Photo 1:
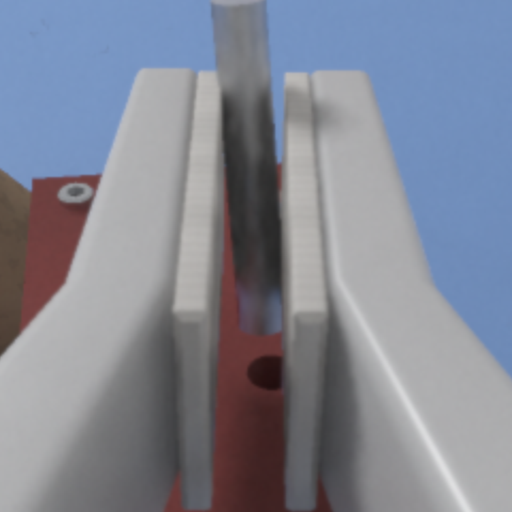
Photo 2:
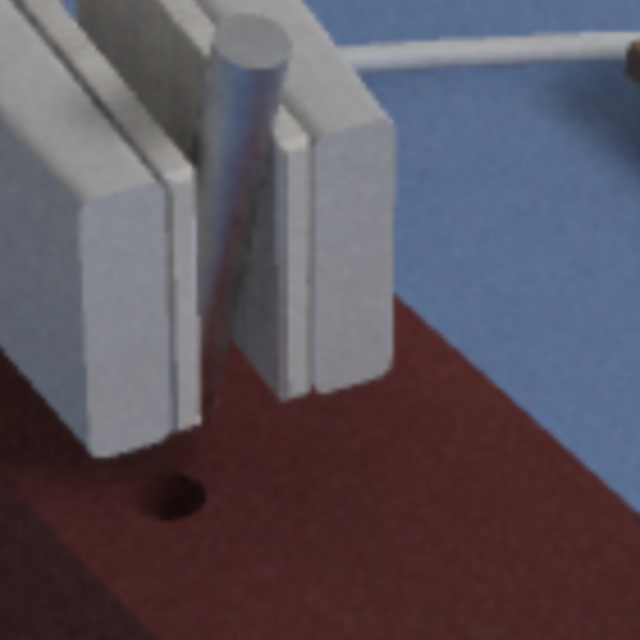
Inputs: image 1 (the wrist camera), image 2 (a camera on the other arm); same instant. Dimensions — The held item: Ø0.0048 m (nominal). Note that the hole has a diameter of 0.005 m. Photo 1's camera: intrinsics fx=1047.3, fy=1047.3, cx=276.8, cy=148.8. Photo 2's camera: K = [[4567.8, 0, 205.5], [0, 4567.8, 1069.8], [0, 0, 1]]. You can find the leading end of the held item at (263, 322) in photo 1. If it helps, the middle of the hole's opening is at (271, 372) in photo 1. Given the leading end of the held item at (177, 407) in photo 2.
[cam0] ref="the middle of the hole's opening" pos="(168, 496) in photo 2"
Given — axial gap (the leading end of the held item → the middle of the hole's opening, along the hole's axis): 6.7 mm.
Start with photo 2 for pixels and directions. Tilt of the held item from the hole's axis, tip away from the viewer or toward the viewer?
Away
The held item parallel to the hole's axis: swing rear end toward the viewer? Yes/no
No
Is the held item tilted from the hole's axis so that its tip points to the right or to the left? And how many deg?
Left, 8.7°
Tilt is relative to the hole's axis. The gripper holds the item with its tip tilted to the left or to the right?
The tip is tilted to the left.
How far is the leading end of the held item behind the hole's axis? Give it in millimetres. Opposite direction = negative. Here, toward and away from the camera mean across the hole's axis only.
0.7
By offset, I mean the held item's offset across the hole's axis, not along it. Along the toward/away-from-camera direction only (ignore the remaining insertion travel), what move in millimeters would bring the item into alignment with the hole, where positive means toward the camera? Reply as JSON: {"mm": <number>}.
{"mm": 0.7}
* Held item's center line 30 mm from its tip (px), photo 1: (239, 14)
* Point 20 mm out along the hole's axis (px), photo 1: (276, 206)
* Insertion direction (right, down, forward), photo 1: [-0.02, 0.85, 0.53]
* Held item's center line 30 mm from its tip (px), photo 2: (248, 59)
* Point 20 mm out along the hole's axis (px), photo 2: (163, 246)
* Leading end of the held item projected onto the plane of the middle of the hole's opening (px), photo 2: (179, 489)
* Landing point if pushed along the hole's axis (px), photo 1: (262, 374)
